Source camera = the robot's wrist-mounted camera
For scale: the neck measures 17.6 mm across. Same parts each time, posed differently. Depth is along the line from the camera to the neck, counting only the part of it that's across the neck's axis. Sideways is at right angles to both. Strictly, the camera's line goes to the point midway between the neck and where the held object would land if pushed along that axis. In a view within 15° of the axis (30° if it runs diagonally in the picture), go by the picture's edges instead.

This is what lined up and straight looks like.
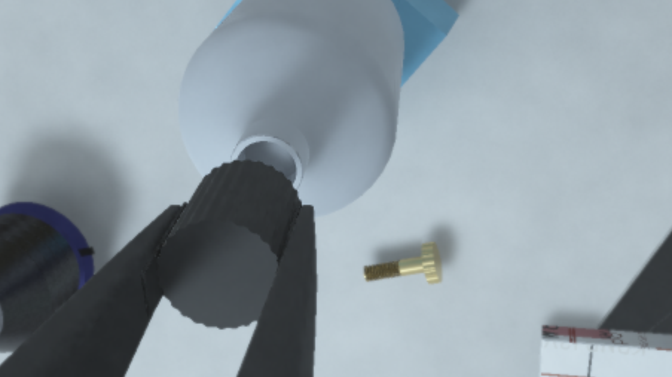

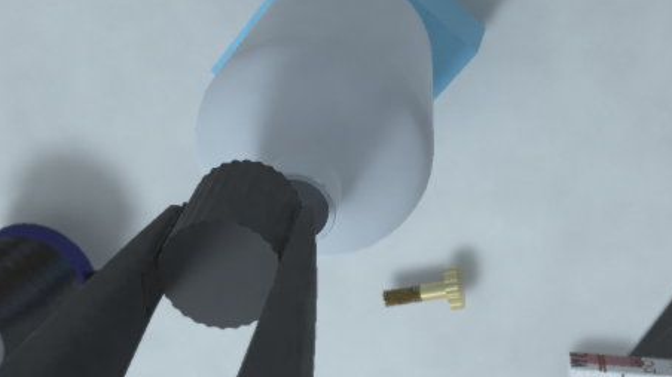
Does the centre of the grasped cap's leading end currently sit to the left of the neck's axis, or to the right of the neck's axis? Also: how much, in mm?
9.4 mm left
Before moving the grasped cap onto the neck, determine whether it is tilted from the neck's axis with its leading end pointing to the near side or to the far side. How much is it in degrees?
0°
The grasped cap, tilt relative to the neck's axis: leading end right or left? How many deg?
1° left
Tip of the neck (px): (295,210)

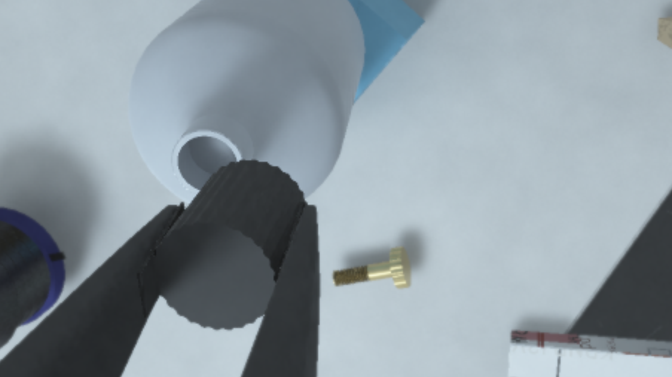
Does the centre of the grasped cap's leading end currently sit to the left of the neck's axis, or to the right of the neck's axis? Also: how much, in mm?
13.9 mm right
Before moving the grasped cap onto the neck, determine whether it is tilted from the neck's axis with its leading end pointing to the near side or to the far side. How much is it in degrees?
4° to the near side
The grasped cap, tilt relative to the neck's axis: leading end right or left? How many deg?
3° right
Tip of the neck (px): (207,164)

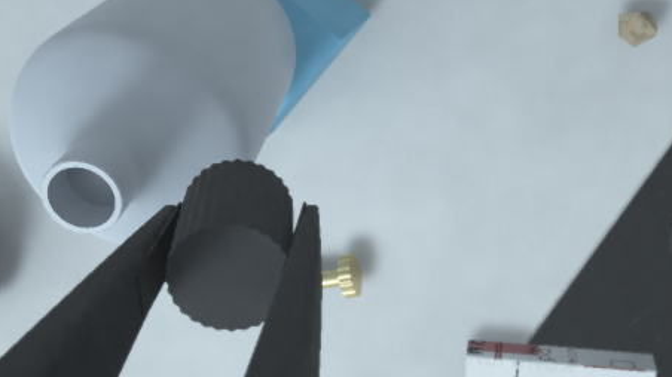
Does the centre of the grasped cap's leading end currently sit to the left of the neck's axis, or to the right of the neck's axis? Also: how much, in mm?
33.9 mm right
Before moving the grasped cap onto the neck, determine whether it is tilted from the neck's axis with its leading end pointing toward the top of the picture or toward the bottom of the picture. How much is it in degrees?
1° up
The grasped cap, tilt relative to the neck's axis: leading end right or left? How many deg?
7° left
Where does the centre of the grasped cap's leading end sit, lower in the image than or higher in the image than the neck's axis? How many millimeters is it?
1.7 mm lower
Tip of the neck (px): (81,198)

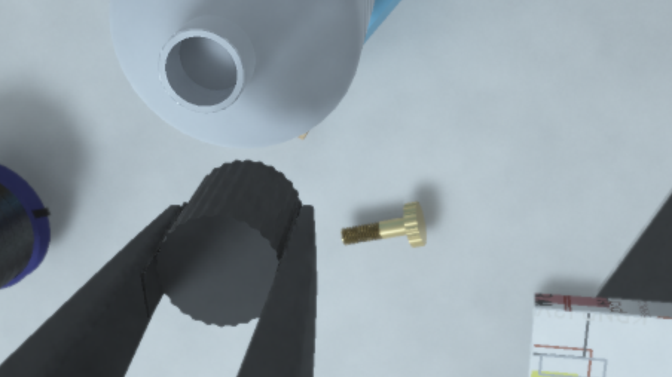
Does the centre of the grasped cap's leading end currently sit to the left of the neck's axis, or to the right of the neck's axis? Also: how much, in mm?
22.4 mm right
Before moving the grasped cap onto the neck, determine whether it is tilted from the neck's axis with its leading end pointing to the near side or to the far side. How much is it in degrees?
1° to the far side
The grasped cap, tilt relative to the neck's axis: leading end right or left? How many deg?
1° right
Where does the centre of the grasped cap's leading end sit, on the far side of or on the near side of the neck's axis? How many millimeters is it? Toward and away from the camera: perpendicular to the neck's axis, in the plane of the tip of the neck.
20.7 mm to the far side
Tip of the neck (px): (201,72)

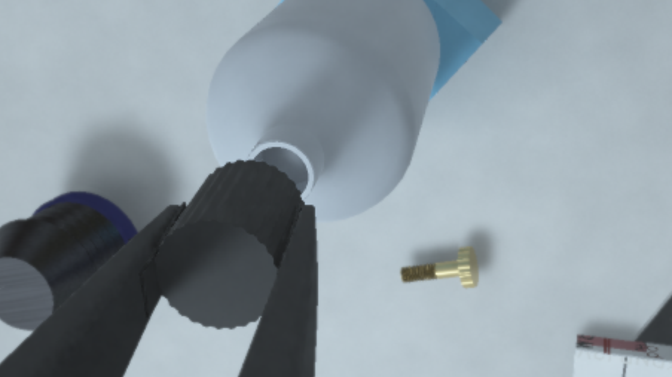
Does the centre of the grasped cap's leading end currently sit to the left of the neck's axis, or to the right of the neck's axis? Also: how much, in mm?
1.2 mm right
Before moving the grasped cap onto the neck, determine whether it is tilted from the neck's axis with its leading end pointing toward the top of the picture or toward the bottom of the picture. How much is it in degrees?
0°
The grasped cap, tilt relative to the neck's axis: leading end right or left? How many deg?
3° left
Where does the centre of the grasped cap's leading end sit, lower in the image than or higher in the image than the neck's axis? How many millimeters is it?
3.5 mm higher
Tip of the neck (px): (279,174)
